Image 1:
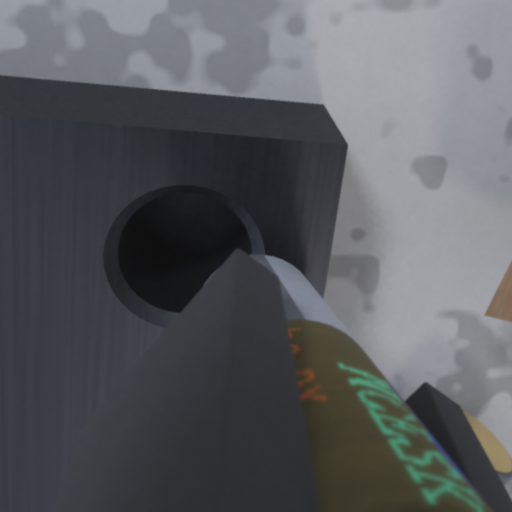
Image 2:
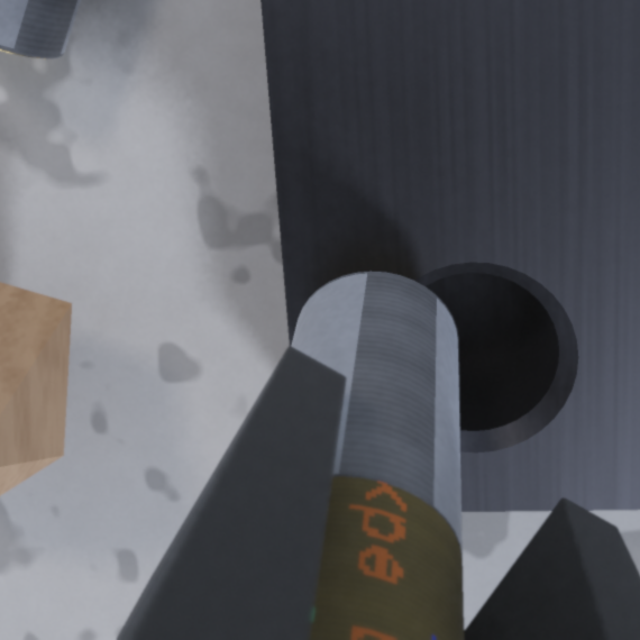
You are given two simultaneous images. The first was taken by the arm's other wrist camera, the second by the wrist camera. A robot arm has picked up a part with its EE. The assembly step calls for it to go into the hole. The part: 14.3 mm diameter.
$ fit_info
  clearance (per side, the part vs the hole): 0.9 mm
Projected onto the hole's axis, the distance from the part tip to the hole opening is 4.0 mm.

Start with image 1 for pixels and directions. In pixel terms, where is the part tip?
[256, 314]

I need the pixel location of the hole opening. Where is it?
[184, 260]

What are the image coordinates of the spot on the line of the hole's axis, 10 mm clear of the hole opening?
[180, 304]

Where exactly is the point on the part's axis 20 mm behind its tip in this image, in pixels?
[286, 384]

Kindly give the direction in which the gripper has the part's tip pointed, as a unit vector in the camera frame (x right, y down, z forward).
[-0.11, -0.11, 0.99]

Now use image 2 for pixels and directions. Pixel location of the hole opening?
[473, 360]

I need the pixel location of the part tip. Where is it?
[376, 337]

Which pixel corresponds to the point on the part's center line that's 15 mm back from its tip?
[362, 458]

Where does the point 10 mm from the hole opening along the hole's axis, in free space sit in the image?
[483, 409]

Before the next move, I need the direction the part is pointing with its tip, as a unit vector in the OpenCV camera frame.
[0.12, -0.47, 0.87]

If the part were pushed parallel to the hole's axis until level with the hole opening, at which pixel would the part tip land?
[377, 321]

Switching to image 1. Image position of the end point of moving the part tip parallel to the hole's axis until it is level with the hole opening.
[254, 296]

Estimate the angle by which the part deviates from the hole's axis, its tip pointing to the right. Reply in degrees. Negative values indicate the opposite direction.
-4.5

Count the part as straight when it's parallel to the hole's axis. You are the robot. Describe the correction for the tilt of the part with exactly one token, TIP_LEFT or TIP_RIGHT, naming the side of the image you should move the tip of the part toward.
TIP_RIGHT

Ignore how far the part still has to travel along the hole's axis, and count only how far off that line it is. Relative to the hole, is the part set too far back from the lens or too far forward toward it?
Too far back from the lens, 5.1 mm.

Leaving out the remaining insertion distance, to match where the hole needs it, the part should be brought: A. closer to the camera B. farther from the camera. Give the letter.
A

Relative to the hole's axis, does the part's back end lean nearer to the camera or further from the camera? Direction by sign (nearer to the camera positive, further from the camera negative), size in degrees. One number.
13.6

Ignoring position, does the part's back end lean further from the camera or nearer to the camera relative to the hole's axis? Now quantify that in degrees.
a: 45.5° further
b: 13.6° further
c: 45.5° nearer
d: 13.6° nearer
d

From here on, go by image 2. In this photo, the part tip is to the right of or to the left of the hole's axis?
left

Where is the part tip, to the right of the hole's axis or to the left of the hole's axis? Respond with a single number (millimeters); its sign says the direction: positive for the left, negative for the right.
8.7
